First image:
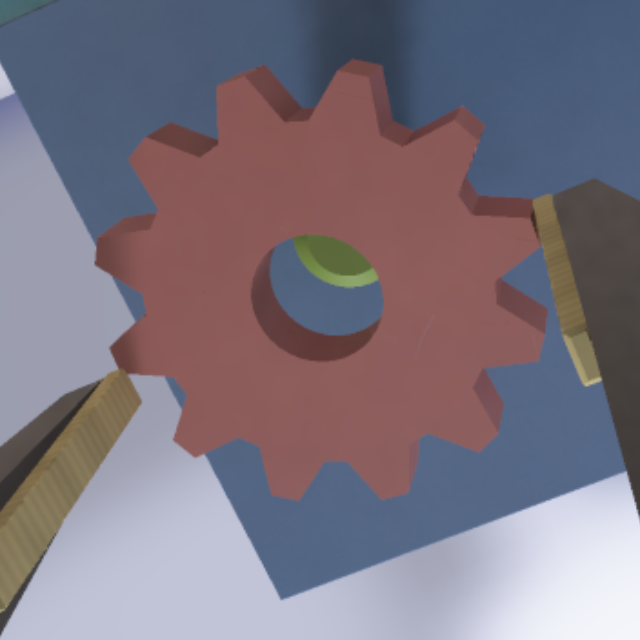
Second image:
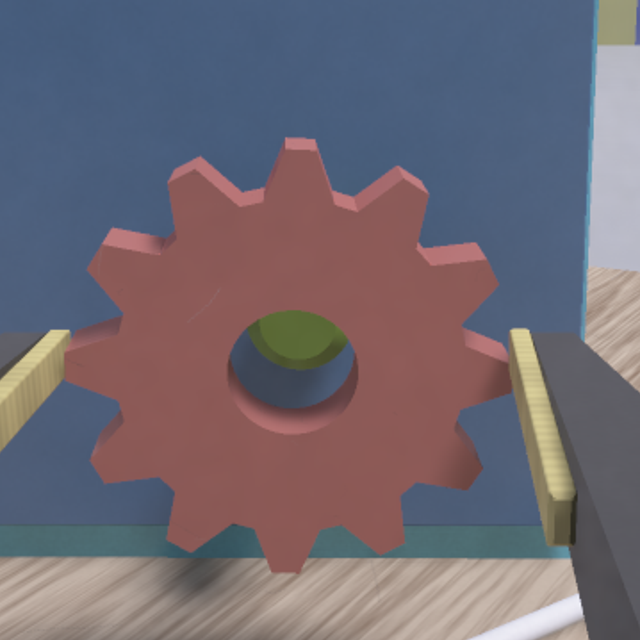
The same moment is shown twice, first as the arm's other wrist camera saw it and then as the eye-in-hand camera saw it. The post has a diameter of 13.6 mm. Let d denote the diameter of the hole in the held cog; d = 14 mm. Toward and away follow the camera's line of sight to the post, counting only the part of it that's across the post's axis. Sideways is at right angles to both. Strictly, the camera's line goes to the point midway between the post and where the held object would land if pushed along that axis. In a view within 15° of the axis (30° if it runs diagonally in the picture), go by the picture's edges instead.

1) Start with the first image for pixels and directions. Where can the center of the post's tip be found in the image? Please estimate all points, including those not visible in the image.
(346, 237)

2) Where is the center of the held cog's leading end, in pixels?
(332, 275)

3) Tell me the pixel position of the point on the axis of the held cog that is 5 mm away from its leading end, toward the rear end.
(322, 290)

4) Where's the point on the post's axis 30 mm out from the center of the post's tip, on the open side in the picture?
(318, 314)

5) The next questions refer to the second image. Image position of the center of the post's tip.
(297, 322)

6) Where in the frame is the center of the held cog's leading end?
(292, 350)

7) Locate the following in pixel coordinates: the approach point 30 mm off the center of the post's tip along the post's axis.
(269, 405)

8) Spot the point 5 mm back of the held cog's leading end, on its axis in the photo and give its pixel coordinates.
(292, 364)

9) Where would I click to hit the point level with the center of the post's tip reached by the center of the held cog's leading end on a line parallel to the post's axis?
(303, 317)

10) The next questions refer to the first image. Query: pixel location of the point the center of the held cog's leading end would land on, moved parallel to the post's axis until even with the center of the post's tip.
(343, 244)

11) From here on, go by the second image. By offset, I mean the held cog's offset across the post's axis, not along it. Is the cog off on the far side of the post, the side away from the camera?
No

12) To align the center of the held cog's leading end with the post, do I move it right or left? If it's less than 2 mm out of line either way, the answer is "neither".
neither

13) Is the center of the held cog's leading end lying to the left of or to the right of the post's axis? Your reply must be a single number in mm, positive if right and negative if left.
0

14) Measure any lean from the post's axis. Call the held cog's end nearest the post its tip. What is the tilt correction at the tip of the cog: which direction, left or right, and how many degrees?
Right, 6°

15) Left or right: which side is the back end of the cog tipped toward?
Right
